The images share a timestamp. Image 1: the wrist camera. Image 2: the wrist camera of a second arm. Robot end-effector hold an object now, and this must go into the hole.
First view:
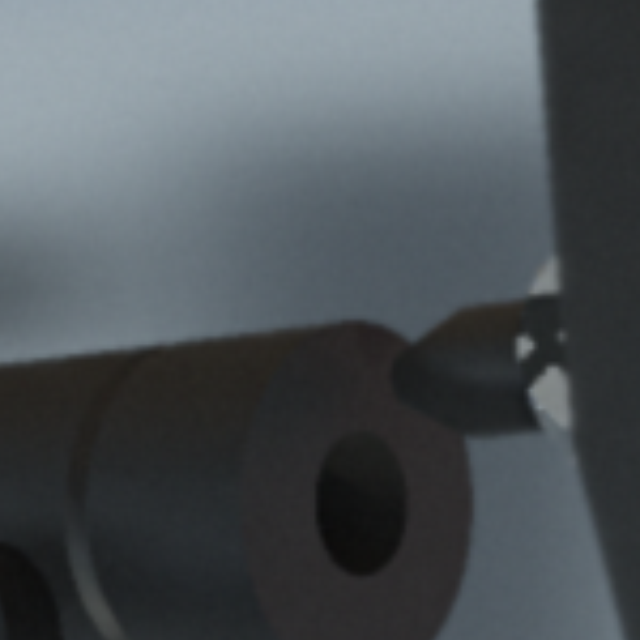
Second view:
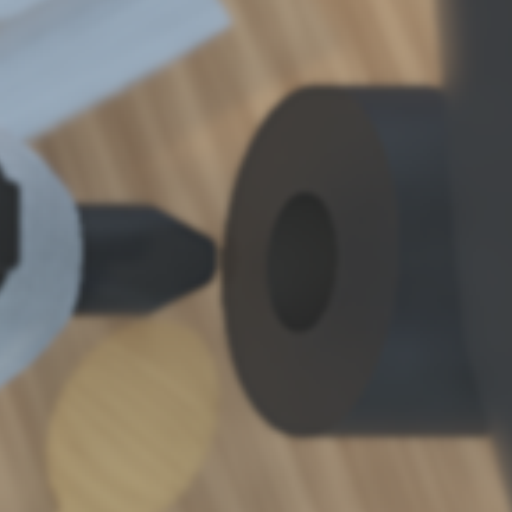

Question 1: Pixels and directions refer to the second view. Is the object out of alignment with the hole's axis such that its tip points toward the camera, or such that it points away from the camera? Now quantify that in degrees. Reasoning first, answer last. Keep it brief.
If it were straight, the object would be seen about 65° from end-on
It's seen about 65° from end-on
Its back end leans 65 - 65 = 0°
Answer: 0°
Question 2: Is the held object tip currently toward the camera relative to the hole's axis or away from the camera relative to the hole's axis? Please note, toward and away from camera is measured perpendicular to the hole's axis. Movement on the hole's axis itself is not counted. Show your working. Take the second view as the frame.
The second view: tip at (207, 261), hole at (300, 262)
The first view: tip at (408, 378), hole at (362, 503)
Let g be the gap along the axis, d the offset away from the second view's camera, and s the offset downward in the second view
s ≈ -0.1 mm
In the second view it looks 4.9 mm out along the axis: 0.89 g + 0.46 d = 4.9
In the first view it looks -6.3 mm across the axis (down is positive): -0.99 d - 0.13 s = -6.3
Solving: g = 2.2 mm, d = 6.4 mm
Answer: away
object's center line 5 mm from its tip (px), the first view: (500, 369)
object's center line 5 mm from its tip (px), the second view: (121, 260)
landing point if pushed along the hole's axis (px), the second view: (244, 261)
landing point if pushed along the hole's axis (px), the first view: (370, 381)
